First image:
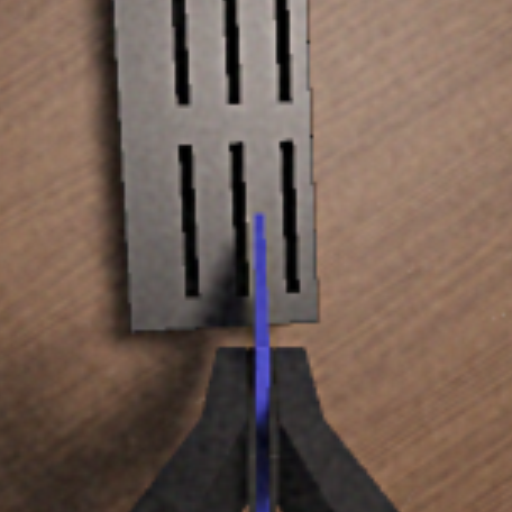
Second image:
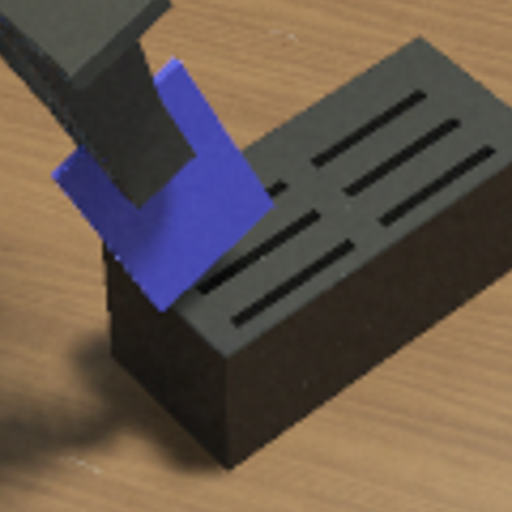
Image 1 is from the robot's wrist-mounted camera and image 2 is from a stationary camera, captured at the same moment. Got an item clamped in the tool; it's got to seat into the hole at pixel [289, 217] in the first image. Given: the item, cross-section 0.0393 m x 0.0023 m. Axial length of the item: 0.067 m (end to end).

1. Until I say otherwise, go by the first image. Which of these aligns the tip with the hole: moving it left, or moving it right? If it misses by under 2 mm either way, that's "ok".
right
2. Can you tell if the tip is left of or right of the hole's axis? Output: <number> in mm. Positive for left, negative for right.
9.7
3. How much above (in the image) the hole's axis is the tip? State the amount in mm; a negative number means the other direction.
-17.5
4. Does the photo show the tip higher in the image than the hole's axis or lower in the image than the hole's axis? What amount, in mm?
lower, 17.5 mm
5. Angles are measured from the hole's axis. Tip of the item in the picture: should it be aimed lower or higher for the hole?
lower
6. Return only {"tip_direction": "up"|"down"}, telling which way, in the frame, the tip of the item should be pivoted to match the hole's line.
{"tip_direction": "down"}
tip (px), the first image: (259, 287)
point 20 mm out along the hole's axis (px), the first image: (300, 218)
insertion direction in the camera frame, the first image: [-0.09, -0.09, 0.99]
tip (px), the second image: (216, 256)
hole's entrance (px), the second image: (294, 282)
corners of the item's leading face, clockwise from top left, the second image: (156, 307), (269, 200), (275, 205), (162, 313)
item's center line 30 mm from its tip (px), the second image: (173, 197)
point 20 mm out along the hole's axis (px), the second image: (294, 233)
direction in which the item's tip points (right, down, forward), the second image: [0.35, 0.49, 0.80]
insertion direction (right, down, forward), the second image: [0.03, 0.64, 0.77]
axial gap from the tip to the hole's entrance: 14.9 mm
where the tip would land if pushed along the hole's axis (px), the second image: (217, 292)
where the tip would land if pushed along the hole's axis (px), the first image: (253, 283)
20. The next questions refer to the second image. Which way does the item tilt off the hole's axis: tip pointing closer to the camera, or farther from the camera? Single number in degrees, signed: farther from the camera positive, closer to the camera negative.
9
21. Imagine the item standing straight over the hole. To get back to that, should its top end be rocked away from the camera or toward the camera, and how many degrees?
Away from the camera, 9 degrees.
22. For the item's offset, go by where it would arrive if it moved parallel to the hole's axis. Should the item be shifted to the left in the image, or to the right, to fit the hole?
It should be shifted to the right.
